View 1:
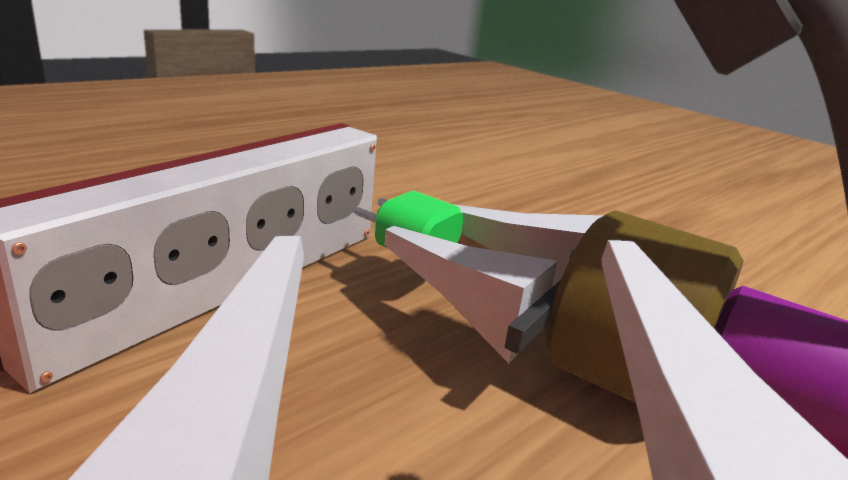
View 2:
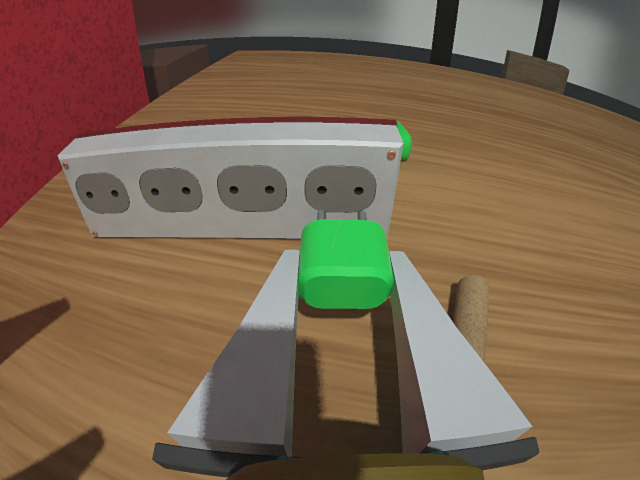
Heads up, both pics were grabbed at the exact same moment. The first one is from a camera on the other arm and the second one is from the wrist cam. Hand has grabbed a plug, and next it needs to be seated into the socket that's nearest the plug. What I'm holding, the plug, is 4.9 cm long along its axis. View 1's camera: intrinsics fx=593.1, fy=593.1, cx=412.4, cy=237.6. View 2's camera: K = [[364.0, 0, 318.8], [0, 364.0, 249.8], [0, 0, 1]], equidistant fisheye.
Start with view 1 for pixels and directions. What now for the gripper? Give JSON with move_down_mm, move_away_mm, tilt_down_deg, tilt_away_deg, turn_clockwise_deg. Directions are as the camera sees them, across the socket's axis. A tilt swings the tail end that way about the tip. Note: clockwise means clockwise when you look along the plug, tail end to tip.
{"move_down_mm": 0.0, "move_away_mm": 0.1, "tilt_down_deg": 0, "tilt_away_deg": 0, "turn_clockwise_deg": 0}
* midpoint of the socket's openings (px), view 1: (341, 195)
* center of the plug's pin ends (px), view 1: (368, 205)
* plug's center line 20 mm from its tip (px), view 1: (398, 217)
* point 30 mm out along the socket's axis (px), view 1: (384, 212)
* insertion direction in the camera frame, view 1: [-0.80, -0.32, 0.50]
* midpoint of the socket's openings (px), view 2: (340, 190)
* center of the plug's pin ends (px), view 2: (341, 213)
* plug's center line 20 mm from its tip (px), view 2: (343, 241)
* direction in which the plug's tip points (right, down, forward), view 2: [0.01, -0.69, 0.72]
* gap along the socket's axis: 19.2 mm
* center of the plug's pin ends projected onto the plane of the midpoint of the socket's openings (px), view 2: (340, 190)
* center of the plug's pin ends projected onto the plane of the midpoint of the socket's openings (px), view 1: (340, 195)

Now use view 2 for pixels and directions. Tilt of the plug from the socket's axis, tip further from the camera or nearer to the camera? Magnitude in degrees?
0.3° nearer
